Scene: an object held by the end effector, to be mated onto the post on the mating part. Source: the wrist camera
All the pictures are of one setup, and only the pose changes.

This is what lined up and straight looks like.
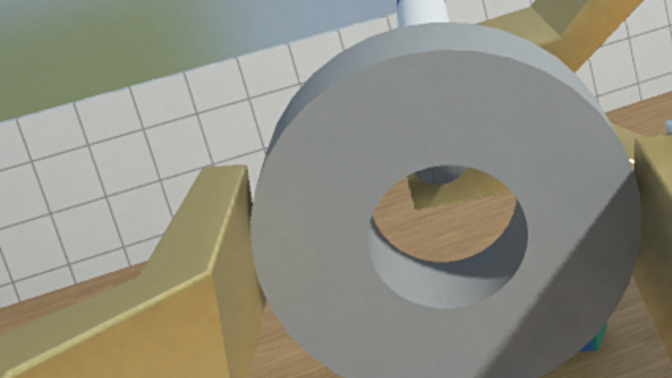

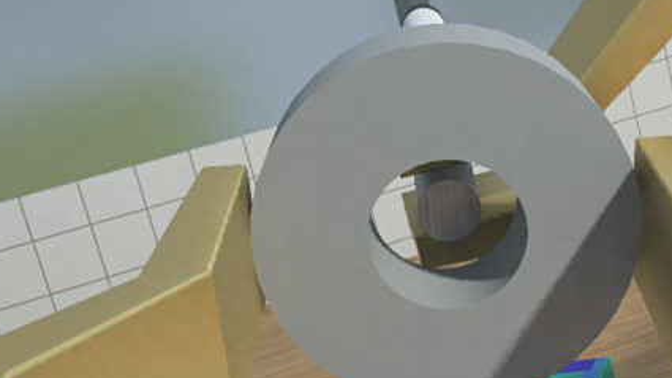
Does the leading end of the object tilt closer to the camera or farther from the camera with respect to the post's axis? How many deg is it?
0 degrees

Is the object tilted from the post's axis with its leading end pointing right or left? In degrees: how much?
0 degrees

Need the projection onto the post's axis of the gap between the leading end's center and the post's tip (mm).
1.8

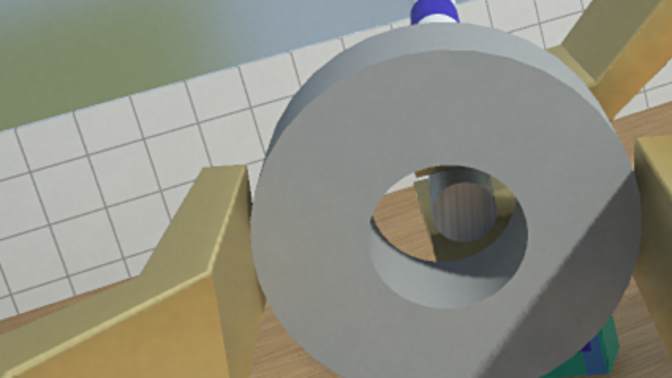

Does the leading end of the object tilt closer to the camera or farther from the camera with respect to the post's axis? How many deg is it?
0 degrees

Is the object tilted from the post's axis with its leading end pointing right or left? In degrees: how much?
0 degrees

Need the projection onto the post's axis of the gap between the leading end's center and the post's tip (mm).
0.4

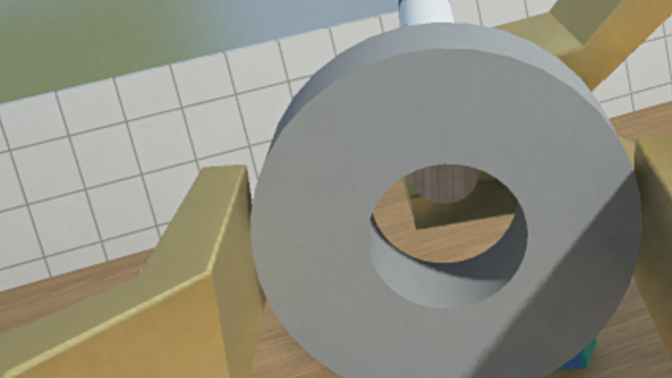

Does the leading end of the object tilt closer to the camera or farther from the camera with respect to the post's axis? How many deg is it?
1 degree farther

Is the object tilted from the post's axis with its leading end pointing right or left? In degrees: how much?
1 degree right

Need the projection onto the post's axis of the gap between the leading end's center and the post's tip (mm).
0.7

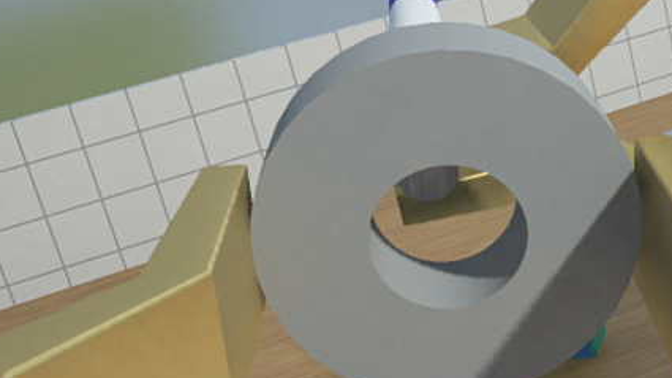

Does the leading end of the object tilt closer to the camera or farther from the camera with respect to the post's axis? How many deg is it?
0 degrees

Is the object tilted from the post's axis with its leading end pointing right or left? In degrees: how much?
0 degrees

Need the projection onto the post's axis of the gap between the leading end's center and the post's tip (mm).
9.3

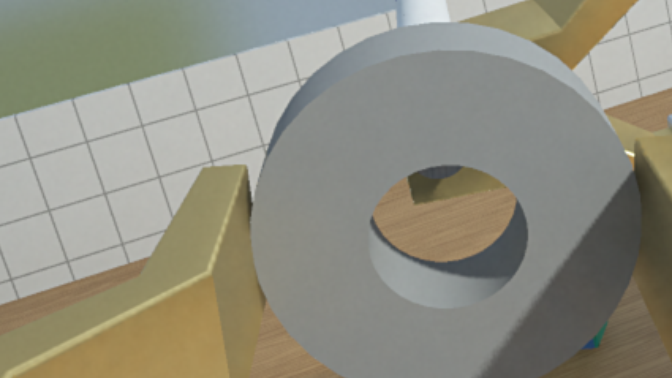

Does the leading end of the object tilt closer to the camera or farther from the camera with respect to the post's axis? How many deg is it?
0 degrees

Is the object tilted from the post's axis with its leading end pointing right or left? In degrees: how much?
0 degrees

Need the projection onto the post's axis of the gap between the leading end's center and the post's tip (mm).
13.6
